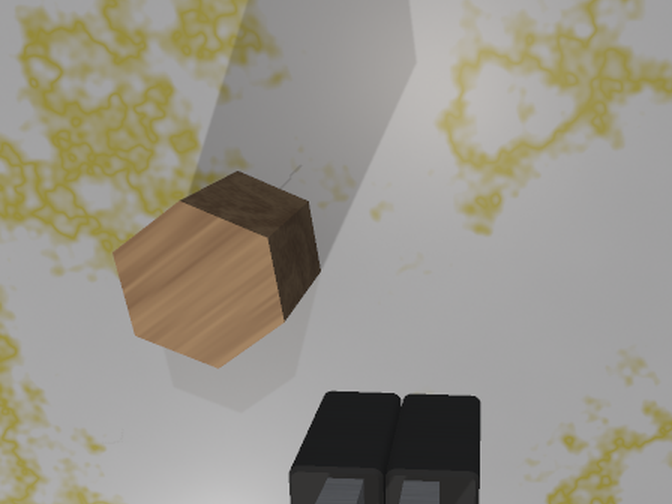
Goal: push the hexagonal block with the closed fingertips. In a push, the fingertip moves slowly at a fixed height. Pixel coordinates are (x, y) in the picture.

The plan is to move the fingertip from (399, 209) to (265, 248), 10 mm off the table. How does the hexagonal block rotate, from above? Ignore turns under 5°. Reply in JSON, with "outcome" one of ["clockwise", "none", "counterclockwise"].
{"outcome": "none"}

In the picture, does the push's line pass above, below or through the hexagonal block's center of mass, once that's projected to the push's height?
Through it

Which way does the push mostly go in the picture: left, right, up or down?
left
